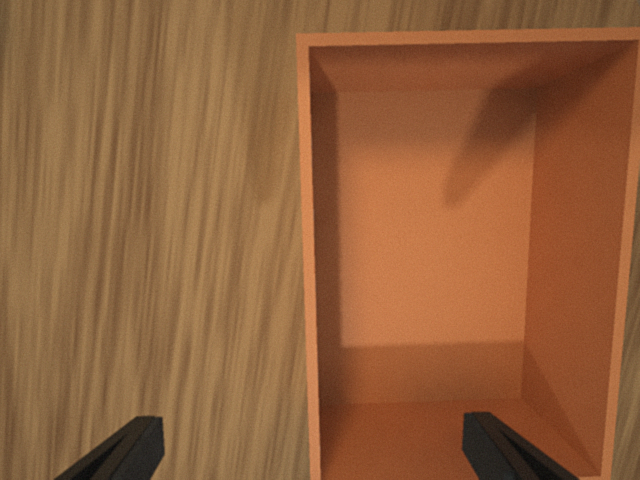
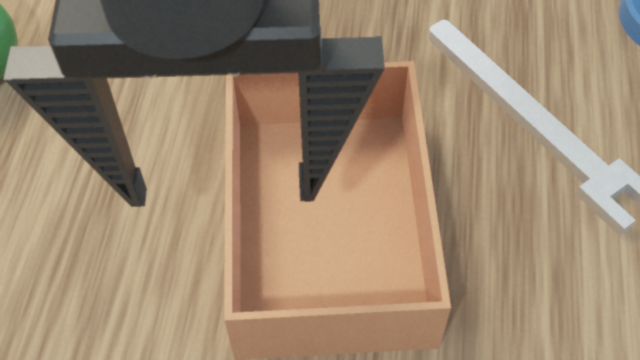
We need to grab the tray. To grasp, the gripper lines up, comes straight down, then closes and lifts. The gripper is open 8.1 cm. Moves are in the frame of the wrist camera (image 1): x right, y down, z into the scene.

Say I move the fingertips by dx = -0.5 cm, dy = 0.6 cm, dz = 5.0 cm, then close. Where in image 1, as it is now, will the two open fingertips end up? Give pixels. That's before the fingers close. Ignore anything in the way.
[206, 381] and [401, 379]

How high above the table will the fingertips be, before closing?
4.5 cm

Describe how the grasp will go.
It's held firmly, and lifts cleanly.

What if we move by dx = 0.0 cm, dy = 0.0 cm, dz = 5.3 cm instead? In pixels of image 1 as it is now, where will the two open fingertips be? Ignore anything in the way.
[220, 364] and [411, 362]

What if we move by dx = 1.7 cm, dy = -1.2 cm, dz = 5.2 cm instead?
[259, 336] and [451, 334]

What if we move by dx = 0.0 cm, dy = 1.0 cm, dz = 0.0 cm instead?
[164, 471] and [461, 466]
